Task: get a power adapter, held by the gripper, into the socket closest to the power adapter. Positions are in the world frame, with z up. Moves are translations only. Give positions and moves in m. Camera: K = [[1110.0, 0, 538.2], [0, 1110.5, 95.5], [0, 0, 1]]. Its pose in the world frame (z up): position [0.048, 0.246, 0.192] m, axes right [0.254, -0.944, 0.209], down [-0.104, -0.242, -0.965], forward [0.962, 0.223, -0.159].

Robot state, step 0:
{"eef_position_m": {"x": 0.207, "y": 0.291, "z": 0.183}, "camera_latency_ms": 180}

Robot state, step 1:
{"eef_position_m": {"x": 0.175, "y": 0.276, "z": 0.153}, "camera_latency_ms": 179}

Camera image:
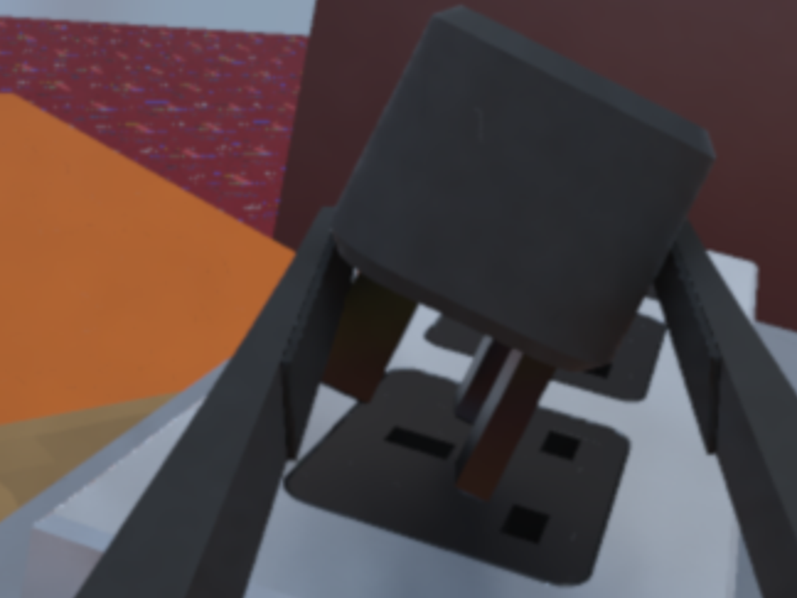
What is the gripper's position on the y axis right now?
0.276
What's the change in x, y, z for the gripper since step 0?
{"x": -0.032, "y": -0.015, "z": -0.030}
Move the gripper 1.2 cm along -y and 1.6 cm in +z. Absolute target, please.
{"x": 0.175, "y": 0.264, "z": 0.169}
